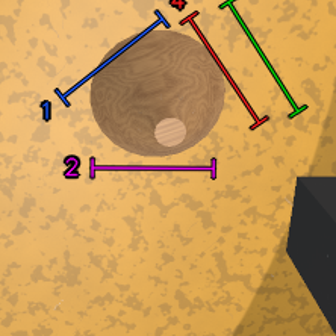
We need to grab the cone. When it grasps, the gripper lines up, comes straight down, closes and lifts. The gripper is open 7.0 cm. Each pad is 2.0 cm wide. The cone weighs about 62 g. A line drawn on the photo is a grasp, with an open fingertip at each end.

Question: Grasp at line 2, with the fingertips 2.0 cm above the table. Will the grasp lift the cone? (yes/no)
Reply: no
